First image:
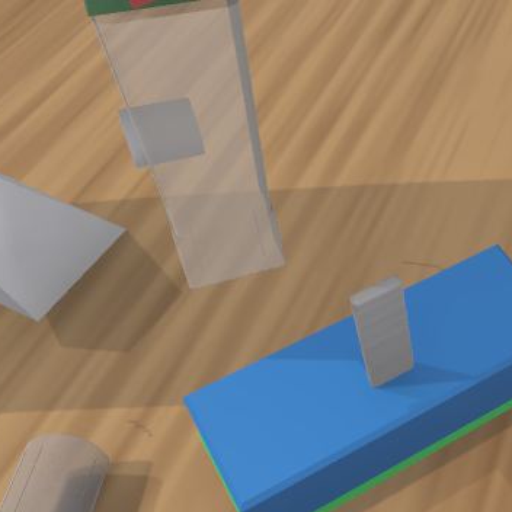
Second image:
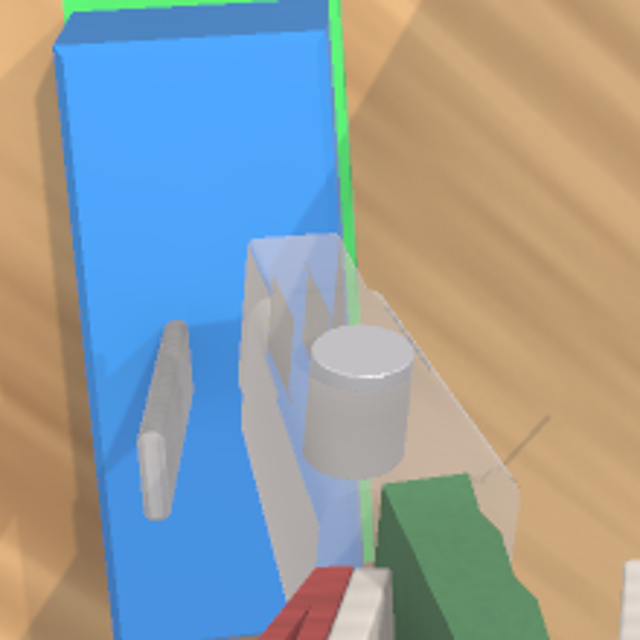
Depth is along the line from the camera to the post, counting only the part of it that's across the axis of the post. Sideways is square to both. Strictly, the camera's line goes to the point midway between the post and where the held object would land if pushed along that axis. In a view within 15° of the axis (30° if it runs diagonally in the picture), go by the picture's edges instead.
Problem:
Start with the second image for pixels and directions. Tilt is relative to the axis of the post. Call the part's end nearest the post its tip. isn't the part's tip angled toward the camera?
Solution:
yes
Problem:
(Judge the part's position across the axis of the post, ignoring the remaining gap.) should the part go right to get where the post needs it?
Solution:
no
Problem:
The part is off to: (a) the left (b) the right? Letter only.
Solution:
b
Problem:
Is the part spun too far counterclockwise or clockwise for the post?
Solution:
Clockwise
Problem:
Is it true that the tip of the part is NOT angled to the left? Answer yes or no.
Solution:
no
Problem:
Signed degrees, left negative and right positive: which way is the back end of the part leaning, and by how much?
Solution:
+15.3°
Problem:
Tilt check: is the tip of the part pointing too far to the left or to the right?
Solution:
left
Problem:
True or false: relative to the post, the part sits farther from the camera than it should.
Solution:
False
